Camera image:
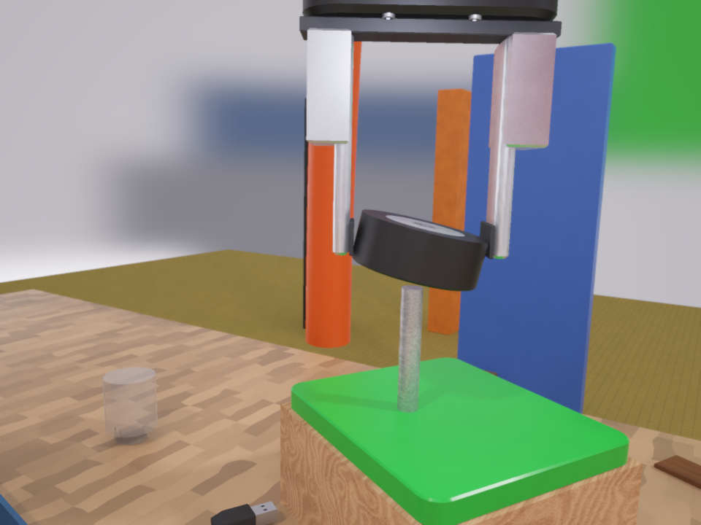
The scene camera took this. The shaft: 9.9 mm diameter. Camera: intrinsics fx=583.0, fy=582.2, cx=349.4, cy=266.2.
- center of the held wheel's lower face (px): (412, 271)
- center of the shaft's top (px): (412, 287)
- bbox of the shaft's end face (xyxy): [401, 285, 423, 289]
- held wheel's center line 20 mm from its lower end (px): (424, 227)
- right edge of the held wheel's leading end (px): (475, 287)
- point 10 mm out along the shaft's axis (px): (413, 265)
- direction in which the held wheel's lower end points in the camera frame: [-0.23, 0.96, 0.19]
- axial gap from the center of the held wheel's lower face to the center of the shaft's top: 8.4 mm
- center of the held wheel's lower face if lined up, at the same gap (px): (413, 269)
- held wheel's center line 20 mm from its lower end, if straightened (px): (414, 226)
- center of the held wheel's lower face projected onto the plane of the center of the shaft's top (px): (412, 290)
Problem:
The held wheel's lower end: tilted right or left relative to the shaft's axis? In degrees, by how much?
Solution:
left, 12°
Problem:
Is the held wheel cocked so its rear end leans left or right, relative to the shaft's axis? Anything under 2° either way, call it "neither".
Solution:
right
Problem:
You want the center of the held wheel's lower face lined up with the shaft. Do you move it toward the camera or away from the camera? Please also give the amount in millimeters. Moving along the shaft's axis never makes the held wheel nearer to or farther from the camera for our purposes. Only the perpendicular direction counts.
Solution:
Unclear from this view: probably between 1.0 mm toward and 9.0 mm away. A closer look or another angle would help.
